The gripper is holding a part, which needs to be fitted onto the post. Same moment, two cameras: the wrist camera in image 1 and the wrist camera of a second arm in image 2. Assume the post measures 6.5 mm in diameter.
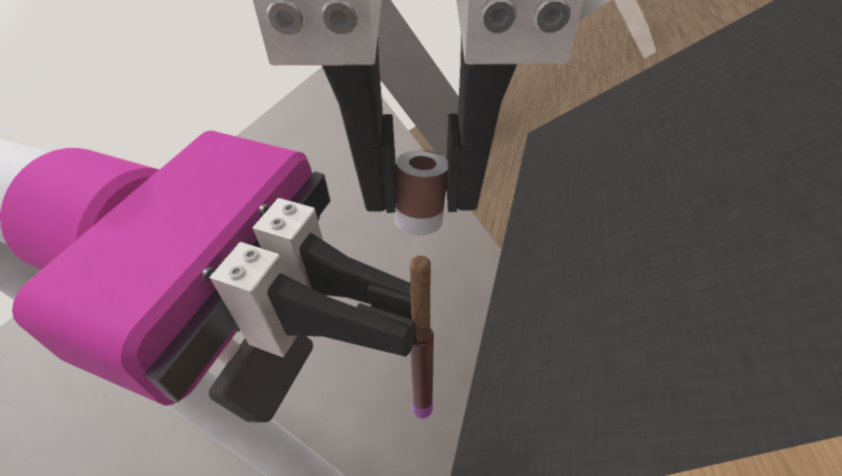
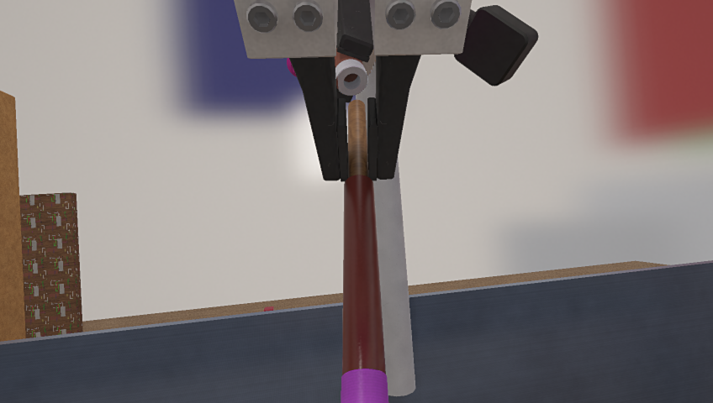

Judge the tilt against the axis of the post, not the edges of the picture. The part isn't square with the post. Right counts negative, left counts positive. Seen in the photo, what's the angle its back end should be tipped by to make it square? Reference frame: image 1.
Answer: 4.3°

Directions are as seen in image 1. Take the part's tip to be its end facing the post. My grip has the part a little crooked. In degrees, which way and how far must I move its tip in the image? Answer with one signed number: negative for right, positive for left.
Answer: -4.3°

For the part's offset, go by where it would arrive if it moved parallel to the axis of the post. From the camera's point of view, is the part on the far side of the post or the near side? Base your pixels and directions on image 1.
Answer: The far side

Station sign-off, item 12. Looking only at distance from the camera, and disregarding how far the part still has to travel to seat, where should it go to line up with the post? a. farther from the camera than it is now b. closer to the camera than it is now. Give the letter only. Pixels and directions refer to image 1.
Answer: b

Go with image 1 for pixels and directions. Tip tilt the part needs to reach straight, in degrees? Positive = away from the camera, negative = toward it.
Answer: +9.1°

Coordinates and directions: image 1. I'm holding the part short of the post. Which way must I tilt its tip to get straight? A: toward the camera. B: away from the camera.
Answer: B
